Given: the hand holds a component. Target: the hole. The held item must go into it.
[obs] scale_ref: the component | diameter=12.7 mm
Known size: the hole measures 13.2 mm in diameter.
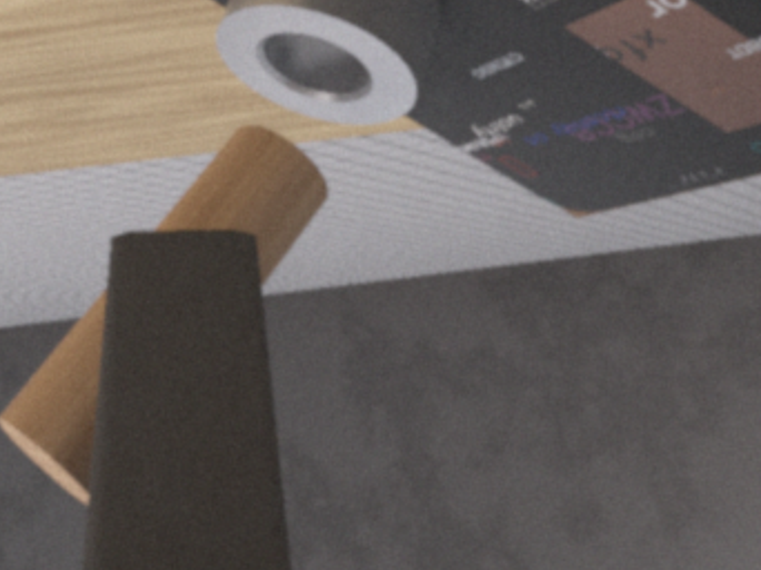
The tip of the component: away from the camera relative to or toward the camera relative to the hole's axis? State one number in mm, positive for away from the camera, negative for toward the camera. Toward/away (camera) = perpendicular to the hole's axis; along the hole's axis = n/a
0.0
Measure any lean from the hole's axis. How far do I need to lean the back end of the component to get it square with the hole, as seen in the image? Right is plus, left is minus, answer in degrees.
17°
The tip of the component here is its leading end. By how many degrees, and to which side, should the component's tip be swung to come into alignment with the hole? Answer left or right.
17 degrees, left
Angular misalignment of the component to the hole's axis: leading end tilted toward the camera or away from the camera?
away
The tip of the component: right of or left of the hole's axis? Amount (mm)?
right, 0.2 mm
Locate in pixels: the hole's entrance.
[313, 68]
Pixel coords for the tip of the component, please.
[280, 164]
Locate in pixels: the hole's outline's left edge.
[261, 50]
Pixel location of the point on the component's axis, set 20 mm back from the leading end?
[173, 302]
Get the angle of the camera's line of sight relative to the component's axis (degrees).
65°
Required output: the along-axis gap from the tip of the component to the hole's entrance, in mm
13.2 mm
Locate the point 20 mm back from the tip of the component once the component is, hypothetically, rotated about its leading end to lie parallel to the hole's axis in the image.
[221, 332]
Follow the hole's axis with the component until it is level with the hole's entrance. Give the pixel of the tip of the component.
[314, 69]
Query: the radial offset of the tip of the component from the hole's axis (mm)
0.2 mm
